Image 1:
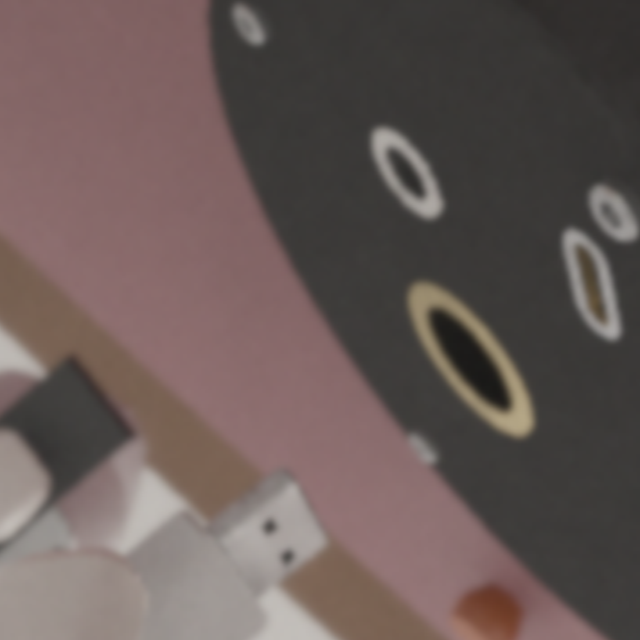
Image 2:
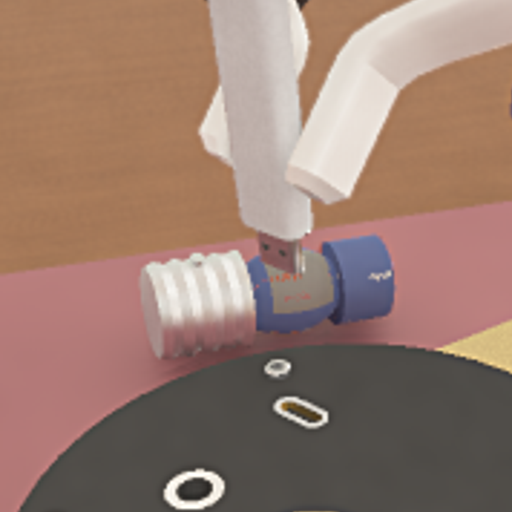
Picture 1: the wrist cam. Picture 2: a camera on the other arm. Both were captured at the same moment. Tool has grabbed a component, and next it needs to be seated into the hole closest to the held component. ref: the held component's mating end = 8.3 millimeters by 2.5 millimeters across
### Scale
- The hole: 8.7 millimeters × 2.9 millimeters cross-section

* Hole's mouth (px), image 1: [592, 285]
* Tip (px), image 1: [305, 503]
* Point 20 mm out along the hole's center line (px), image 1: [388, 437]
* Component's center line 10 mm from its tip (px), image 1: [196, 593]
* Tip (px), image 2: [282, 266]
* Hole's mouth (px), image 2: [301, 412]
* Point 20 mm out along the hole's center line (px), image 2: [287, 309]
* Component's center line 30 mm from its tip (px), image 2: [257, 73]
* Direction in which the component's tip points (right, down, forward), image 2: [0.11, 0.72, 0.69]
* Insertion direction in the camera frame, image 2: [0.11, 0.72, 0.69]
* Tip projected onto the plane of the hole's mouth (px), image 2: [301, 411]
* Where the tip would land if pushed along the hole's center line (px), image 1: [592, 285]

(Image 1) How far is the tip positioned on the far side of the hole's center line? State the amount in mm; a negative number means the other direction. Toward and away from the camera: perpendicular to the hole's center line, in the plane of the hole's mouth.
0

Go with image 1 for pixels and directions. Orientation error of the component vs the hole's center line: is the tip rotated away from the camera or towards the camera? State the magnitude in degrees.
Towards, 0.1 degrees

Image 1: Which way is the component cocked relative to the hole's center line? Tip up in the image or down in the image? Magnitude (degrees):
Down, 0.1 degrees

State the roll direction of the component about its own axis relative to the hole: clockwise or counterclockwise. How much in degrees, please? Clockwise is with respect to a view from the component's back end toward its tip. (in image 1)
0.0 degrees

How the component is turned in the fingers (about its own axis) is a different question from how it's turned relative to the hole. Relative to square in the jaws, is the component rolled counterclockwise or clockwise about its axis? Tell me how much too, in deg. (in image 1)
Counterclockwise, 2.2 degrees
